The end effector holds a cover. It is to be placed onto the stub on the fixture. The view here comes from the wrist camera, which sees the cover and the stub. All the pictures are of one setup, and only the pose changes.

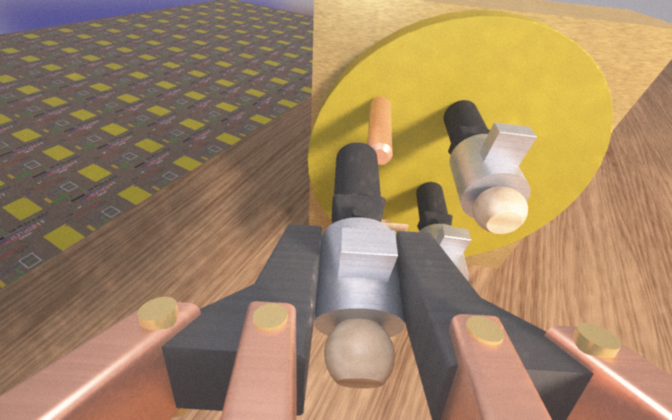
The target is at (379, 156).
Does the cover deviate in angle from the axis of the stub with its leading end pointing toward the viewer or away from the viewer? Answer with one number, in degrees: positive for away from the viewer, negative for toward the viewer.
-4.9
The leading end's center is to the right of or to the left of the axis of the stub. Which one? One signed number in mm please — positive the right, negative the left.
-7.4
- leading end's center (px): (356, 159)
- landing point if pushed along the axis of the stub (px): (357, 153)
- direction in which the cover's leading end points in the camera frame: [0.05, -0.75, 0.66]
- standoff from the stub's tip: 3.2 mm

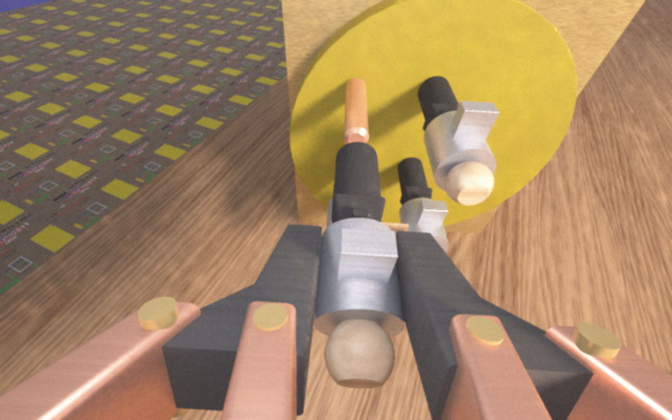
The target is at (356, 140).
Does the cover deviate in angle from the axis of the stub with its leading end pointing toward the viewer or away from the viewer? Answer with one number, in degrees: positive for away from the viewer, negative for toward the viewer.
-0.4
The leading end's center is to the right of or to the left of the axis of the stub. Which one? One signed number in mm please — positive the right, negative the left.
0.0
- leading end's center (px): (356, 158)
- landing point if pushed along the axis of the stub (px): (356, 140)
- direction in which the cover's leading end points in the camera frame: [0.05, -0.76, 0.65]
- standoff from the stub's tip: 10.1 mm

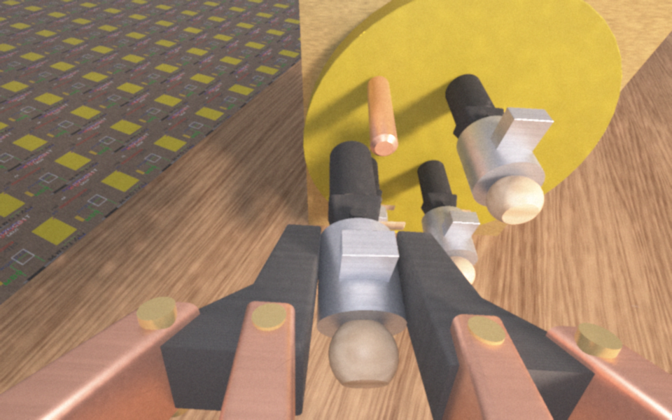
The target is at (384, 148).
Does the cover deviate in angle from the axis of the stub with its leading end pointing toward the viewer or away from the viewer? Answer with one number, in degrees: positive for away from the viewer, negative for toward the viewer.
+0.6
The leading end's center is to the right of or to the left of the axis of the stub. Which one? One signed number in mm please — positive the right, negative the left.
-11.0
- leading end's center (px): (350, 157)
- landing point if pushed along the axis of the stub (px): (350, 156)
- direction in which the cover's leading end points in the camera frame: [0.00, -0.76, 0.64]
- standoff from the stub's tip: 0.5 mm

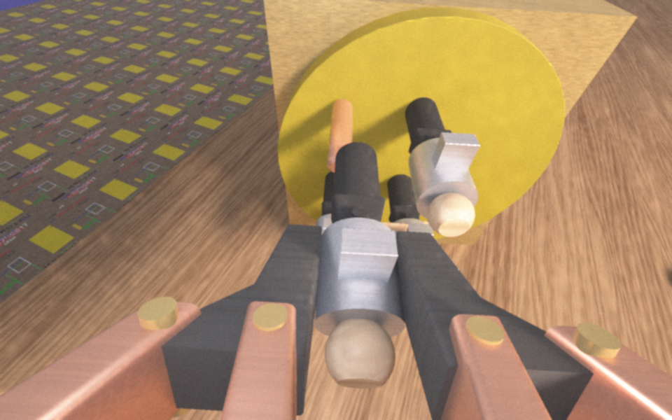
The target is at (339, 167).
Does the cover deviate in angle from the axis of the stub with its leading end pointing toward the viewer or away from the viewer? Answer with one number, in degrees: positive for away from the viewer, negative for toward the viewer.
+0.1
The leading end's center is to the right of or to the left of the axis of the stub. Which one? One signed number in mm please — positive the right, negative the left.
+5.5
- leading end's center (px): (355, 158)
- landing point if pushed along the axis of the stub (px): (355, 154)
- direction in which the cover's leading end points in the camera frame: [0.04, -0.76, 0.65]
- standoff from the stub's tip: 2.2 mm

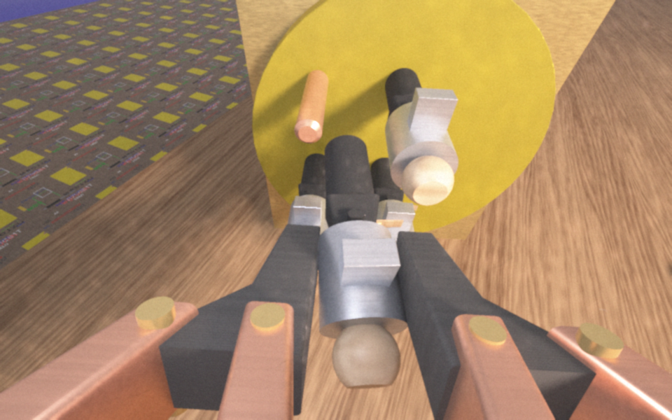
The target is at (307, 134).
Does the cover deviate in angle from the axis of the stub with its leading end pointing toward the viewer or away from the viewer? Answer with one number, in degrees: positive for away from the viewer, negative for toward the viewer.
-6.4
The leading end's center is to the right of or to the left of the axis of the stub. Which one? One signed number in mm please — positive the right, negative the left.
+12.6
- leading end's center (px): (345, 151)
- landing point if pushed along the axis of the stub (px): (345, 146)
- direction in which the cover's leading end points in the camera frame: [-0.04, -0.81, 0.58]
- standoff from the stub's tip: 2.7 mm

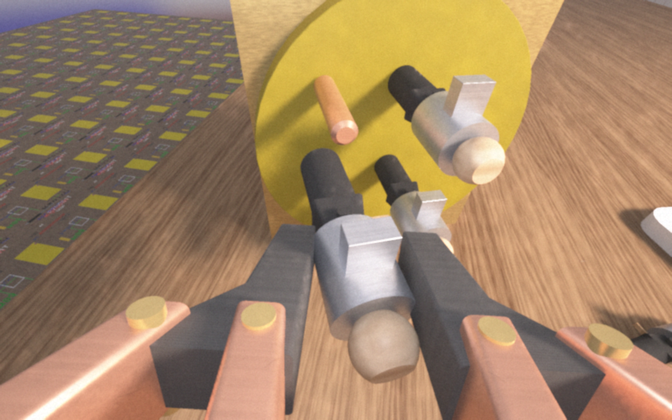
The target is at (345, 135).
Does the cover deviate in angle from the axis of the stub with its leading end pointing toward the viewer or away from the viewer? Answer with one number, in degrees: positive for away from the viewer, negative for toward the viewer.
-0.8
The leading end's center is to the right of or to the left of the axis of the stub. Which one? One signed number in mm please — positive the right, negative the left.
-10.8
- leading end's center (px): (320, 165)
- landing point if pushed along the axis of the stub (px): (320, 164)
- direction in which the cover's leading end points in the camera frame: [-0.23, -0.69, 0.69]
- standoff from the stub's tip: 0.4 mm

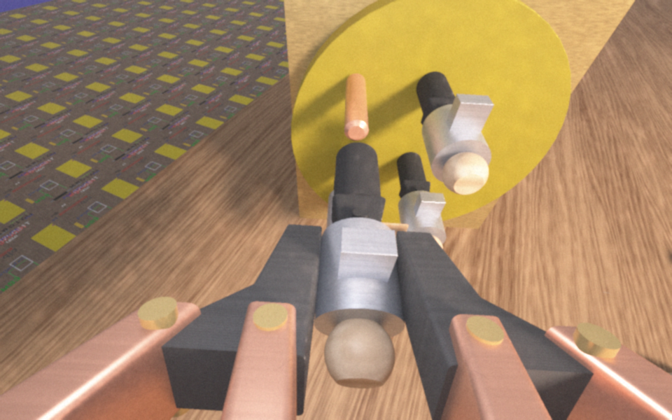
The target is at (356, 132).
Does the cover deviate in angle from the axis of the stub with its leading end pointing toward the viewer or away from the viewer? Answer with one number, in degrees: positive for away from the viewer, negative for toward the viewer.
0.0
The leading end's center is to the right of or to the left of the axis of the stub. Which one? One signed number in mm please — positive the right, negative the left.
0.0
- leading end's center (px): (356, 159)
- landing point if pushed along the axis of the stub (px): (356, 132)
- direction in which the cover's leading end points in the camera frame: [0.05, -0.75, 0.66]
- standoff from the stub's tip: 15.0 mm
